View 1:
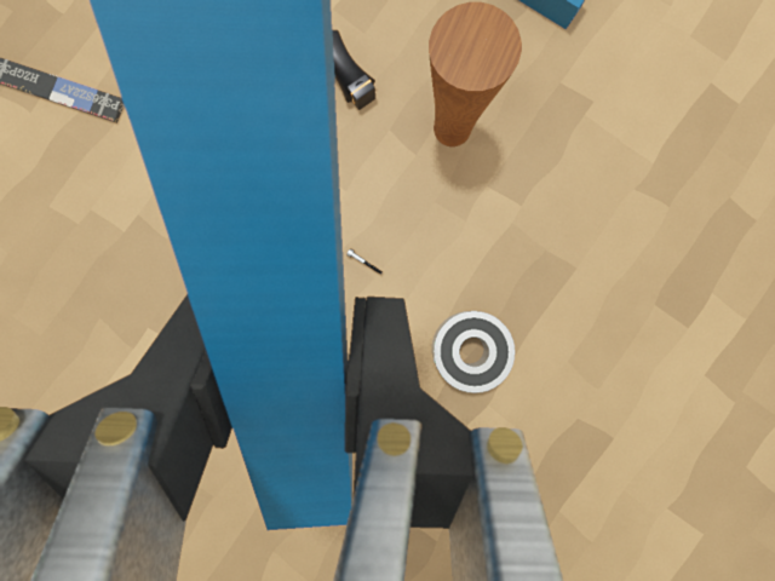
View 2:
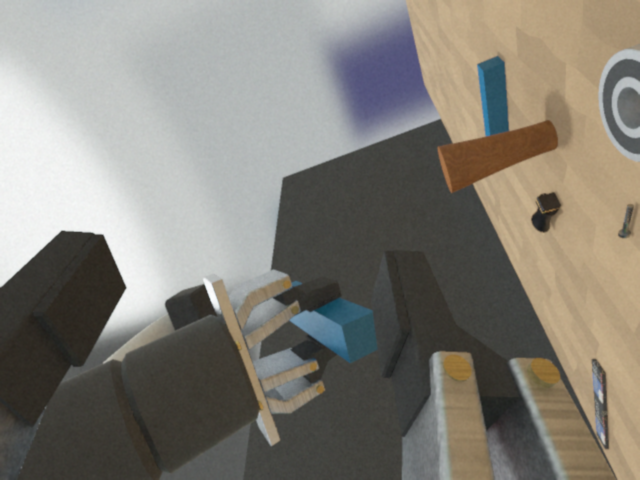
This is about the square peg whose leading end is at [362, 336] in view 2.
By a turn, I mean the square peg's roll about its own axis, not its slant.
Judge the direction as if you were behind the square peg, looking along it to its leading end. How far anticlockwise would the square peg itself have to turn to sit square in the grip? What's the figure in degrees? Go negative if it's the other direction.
-4

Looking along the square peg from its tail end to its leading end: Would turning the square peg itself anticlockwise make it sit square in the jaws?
No

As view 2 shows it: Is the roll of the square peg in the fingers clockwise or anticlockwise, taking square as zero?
Clockwise

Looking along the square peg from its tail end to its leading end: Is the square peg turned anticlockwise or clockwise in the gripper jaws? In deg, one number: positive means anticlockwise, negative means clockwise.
4
